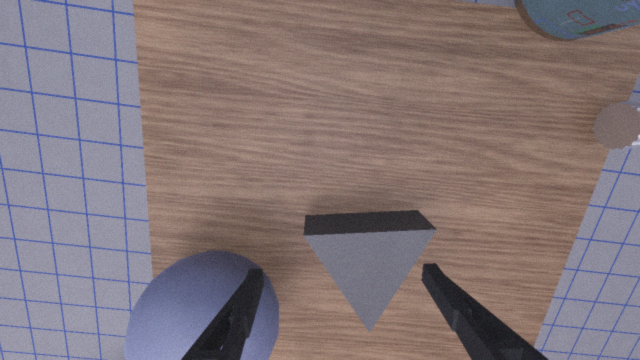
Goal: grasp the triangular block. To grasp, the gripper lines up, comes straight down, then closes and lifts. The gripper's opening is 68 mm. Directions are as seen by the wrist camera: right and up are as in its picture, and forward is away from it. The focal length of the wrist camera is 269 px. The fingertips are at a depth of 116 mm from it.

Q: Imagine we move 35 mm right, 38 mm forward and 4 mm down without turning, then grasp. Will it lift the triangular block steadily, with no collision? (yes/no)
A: no
